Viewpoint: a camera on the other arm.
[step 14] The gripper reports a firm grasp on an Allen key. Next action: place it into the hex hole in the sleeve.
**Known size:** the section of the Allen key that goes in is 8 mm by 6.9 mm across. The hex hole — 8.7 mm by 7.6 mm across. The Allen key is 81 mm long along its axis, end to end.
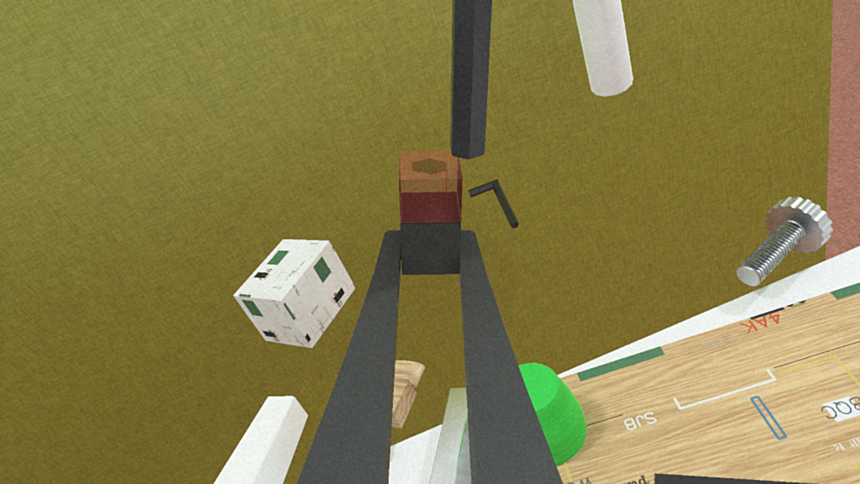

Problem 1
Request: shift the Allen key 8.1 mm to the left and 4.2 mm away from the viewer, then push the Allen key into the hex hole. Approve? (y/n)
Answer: No. Twist the Allen key 3° clockwise, as seen from its rear end. Then make that move, and guide it straight in.
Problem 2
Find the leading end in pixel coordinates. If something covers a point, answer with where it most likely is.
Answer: (467, 152)
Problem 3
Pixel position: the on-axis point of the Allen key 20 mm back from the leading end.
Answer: (470, 58)
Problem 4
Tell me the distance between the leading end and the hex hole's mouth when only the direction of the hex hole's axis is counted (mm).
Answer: 4.8 mm
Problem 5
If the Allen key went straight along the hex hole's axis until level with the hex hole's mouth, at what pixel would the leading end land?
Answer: (466, 173)
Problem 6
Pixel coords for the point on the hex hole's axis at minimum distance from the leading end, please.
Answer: (429, 144)
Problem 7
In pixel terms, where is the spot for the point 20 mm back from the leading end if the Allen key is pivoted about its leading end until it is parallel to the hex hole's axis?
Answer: (470, 58)
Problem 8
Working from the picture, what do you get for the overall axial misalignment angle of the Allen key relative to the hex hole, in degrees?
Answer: 0°
